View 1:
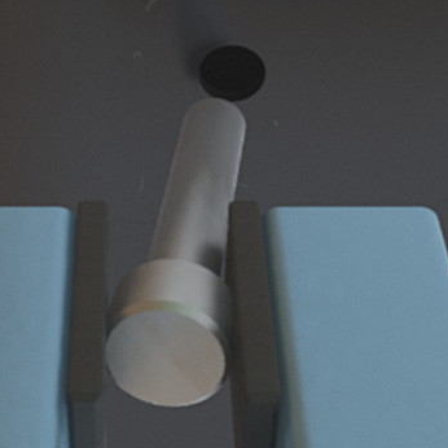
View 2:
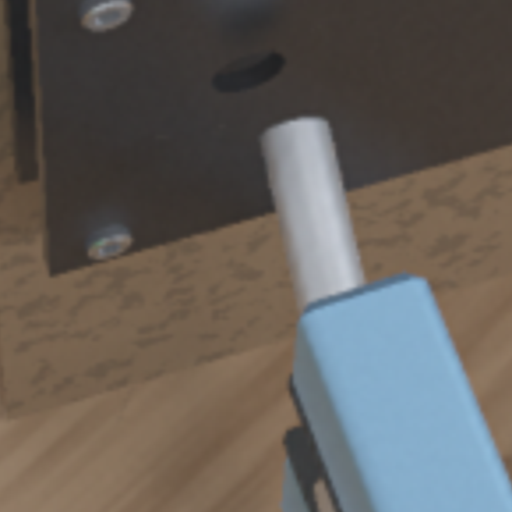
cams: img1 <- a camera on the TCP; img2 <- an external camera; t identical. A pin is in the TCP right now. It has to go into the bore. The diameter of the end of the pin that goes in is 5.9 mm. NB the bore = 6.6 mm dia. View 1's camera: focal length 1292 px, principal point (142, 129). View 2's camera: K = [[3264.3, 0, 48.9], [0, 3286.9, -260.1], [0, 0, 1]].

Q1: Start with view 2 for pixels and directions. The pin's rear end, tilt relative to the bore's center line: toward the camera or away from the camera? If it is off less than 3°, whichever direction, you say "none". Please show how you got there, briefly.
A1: If it were straight, the pin would be seen about 67° from end-on
It's seen about 73° from end-on
Its rear end leans 73 - 67 = 6° away from the camera, so its leading end points toward the camera
So: away

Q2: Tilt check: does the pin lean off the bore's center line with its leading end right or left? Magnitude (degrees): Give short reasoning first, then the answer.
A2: Leading end at (294, 131)
10 mm back along its center line: (320, 246)
If it were straight, that would be at (333, 238)
The difference has a component of 15.2 px left
At about 12.13 px/mm, that's 15.2 / 12.13 = 1.3 mm
Its rear end leans asin(1.3 / 10) = 7° that way, so its leading end points right
So: 7° right

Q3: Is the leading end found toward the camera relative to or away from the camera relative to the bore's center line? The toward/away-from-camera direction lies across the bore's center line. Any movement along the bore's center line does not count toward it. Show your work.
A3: View 2: leading end at (294, 131), bore at (248, 72)
View 1: leading end at (214, 125), bore at (232, 74)
Let g be the gap along the axis, d the offset away from view 2's camera, and s the offset to the right in view 2
s ≈ 1.9 mm
In view 2 it looks 5.9 mm out along the axis: 0.91 g + 0.41 d = 5.9
In view 1 it looks -1.9 mm across the axis (right is positive): -0.99 d + 0.1 s = -1.9
Solving: g = 5.5 mm, d = 2.1 mm
So: away
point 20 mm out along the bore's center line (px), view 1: (239, 202)
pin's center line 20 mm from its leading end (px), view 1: (189, 243)
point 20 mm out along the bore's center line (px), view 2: (326, 286)
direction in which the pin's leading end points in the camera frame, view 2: [-0.18, -0.89, 0.42]
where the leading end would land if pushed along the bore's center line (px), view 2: (273, 74)
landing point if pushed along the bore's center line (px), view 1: (213, 93)

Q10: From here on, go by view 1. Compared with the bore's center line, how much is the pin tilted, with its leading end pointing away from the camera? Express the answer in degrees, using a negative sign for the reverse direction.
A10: 6

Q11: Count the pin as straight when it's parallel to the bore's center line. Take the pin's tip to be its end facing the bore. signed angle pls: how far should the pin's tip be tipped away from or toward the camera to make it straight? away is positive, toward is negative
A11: -6°
